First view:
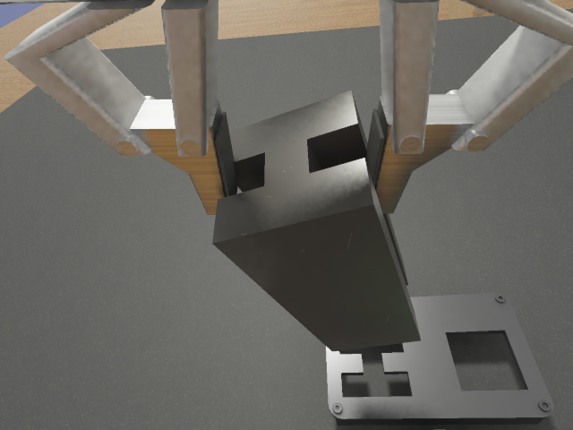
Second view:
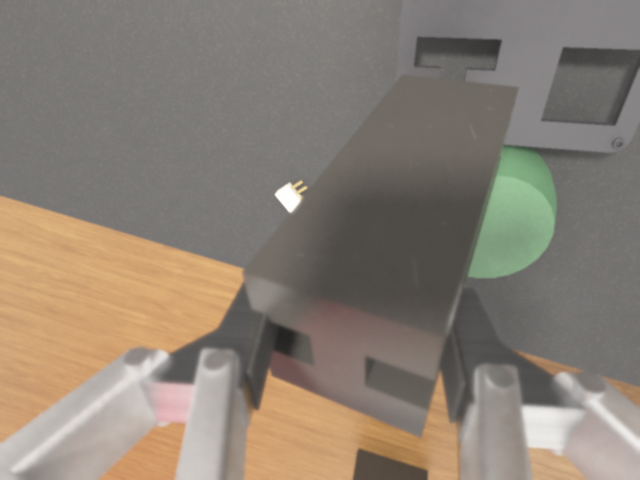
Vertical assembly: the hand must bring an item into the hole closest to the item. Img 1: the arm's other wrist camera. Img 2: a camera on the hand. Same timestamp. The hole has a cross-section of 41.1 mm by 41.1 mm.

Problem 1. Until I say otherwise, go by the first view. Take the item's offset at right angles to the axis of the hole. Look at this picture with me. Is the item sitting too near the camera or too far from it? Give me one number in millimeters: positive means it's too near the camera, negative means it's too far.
+1 mm
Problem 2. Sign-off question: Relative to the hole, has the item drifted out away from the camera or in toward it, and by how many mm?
In toward the camera, 1 mm
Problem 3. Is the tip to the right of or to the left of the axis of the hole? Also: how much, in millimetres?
Left, 2 mm
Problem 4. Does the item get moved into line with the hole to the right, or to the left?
right
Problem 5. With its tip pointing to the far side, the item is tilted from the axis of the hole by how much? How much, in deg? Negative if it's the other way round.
10
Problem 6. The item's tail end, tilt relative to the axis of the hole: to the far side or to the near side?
Near side
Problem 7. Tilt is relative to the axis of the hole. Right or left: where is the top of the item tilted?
left
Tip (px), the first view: [368, 304]
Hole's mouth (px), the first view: [372, 362]
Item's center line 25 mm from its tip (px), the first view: [356, 284]
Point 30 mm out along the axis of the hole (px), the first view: [372, 342]
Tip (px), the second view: [449, 133]
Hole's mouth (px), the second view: [451, 80]
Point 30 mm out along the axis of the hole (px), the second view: [453, 97]
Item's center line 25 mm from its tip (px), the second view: [433, 166]
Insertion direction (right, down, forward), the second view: [0.22, -0.57, 0.79]
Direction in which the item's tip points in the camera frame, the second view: [0.42, -0.64, 0.65]
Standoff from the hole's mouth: 75 mm
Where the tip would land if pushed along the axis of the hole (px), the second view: [446, 82]
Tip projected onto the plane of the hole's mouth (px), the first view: [368, 364]
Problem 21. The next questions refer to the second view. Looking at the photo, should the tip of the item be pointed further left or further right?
It should be pointed further left.
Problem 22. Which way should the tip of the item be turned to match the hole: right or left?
Left
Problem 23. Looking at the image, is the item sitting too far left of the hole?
Yes
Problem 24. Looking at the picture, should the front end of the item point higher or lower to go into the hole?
lower
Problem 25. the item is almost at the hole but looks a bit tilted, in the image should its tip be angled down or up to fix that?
its tip should be angled down.
